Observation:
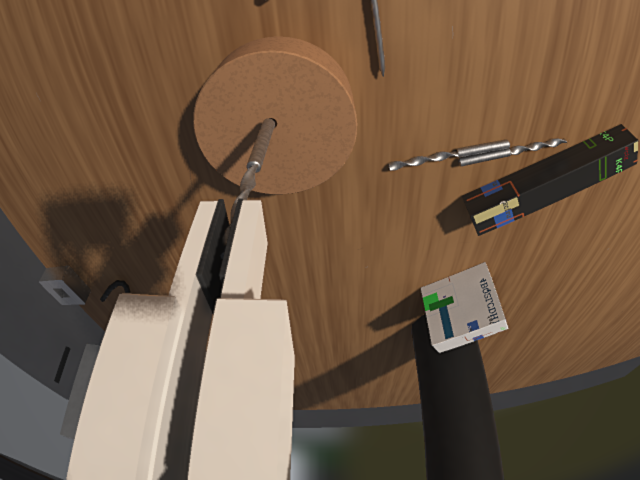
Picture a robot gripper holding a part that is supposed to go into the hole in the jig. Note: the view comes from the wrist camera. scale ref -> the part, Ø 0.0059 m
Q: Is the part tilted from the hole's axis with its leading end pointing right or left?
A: right

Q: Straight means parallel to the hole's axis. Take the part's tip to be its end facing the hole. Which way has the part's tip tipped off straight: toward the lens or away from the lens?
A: Toward the lens, by 3°.

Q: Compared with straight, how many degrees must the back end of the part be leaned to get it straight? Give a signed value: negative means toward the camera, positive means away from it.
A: -3°

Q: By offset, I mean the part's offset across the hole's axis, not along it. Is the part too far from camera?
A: No

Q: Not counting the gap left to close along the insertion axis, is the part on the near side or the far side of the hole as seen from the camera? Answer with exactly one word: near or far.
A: near
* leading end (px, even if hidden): [269, 123]
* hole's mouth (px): [271, 123]
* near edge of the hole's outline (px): [272, 118]
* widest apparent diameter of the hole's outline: 12 px
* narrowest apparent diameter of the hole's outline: 11 px
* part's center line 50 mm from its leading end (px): [245, 191]
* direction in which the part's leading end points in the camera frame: [0.06, -0.75, 0.66]
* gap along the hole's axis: 5.1 mm
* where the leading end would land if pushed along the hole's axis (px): [270, 118]
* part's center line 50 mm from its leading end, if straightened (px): [252, 188]
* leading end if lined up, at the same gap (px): [269, 128]
